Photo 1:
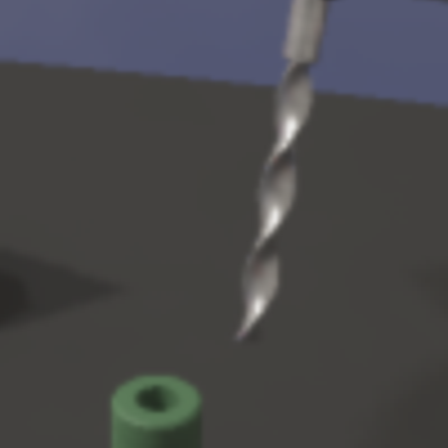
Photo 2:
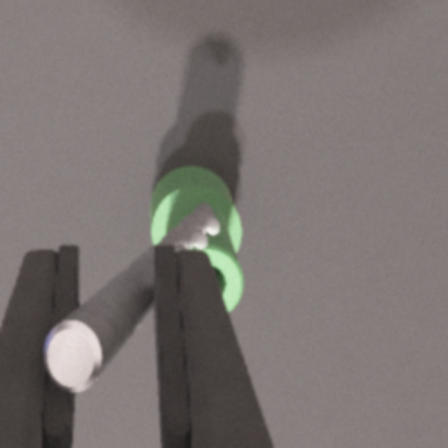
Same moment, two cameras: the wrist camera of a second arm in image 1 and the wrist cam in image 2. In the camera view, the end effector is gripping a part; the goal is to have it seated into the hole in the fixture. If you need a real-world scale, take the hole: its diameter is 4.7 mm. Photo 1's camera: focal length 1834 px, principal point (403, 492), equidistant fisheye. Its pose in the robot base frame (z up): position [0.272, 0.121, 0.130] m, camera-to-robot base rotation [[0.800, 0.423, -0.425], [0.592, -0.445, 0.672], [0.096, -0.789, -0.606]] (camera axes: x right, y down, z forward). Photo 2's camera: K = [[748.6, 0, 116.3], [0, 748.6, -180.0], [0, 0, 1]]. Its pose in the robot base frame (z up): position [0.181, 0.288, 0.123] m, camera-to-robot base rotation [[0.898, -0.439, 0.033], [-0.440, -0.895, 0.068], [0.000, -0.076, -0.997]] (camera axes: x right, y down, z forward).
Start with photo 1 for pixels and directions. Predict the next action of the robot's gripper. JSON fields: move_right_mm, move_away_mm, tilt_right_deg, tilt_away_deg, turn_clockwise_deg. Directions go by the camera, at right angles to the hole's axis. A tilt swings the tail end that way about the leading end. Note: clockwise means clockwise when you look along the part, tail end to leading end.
{"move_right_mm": -9.2, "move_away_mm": -4.5, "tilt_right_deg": -7, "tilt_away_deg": -21, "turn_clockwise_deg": 0}
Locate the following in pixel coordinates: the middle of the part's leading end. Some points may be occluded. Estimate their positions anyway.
(249, 339)
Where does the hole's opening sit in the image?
(157, 398)
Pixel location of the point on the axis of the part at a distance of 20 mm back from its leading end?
(283, 150)
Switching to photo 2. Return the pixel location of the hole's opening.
(208, 283)
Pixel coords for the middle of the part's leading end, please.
(208, 218)
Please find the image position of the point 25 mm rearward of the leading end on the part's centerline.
(167, 260)
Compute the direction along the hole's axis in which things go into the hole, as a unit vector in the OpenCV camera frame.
[0.00, 0.08, 1.00]
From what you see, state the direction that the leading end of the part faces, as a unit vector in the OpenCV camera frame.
[0.27, 0.32, 0.91]
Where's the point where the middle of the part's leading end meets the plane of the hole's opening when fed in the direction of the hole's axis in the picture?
(204, 201)
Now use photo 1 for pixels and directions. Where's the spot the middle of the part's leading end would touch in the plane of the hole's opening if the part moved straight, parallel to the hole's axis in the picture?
(247, 377)
